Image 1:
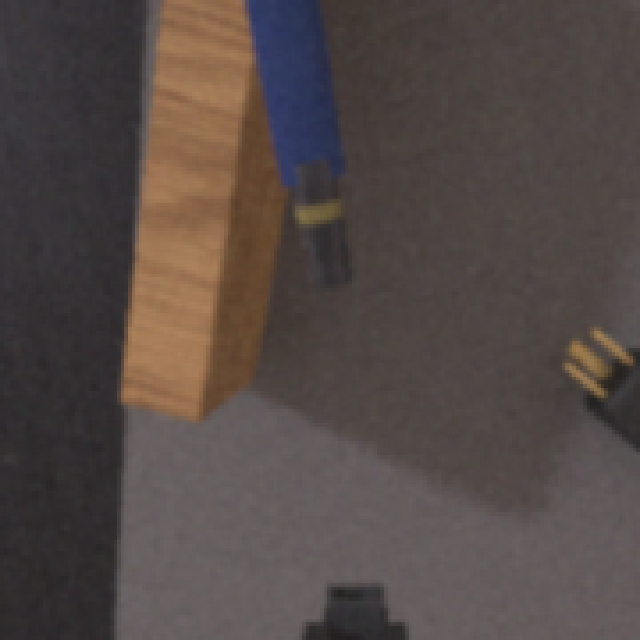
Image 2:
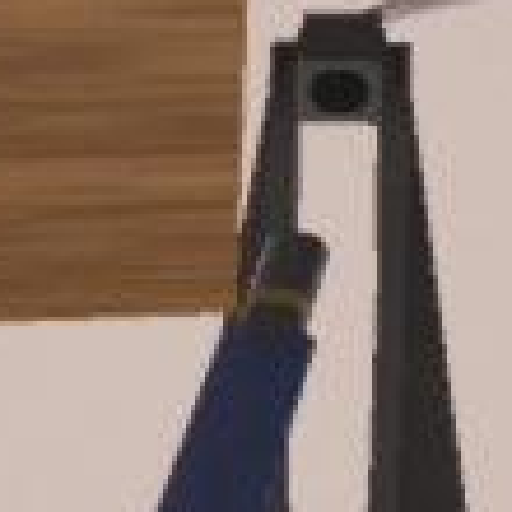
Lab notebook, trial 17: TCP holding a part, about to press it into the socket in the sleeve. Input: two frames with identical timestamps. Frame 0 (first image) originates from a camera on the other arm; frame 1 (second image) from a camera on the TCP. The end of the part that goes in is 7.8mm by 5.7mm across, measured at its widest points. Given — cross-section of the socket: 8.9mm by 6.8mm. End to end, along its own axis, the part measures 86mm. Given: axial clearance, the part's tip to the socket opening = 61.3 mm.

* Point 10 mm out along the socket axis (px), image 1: [355, 549]
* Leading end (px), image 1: [332, 284]
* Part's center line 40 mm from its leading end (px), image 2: [221, 479]
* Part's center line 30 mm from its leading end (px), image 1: [297, 89]
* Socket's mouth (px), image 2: [339, 91]
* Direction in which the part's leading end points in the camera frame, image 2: [0.22, -0.62, 0.75]
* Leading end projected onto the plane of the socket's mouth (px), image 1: [336, 590]
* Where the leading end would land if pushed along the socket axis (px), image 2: [311, 84]
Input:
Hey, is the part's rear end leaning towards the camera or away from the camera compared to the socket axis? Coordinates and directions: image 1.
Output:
Towards
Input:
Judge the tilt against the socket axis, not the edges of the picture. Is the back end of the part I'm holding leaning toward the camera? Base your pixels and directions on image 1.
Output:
Yes.
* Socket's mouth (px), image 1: [355, 592]
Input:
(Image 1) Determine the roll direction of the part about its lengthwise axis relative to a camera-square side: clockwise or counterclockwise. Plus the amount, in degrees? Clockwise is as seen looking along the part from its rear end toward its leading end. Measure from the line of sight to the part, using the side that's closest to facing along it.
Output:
Can't tell exactly from this view: probably between 10.0° clockwise and 30.0° counterclockwise. I'd look again from closer, or from another side.
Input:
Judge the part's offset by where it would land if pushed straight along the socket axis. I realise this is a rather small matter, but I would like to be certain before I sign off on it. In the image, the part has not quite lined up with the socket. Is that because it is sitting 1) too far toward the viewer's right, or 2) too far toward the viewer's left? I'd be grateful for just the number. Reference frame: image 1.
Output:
2
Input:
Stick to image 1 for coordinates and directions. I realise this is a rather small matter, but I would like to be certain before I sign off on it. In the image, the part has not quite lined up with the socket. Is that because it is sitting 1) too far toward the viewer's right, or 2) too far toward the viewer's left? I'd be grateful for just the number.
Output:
2
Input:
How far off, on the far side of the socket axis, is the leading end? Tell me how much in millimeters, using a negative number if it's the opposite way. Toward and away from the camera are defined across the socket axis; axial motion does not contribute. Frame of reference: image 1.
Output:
1.1
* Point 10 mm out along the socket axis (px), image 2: [338, 114]
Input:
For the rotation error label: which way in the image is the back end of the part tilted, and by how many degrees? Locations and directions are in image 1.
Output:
Left, 9.7°
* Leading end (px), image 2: [298, 249]
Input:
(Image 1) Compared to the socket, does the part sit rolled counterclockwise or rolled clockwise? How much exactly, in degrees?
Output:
Counterclockwise, 5.0°
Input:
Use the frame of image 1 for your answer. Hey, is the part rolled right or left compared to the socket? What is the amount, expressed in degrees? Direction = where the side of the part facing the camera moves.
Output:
Right, 5.0°
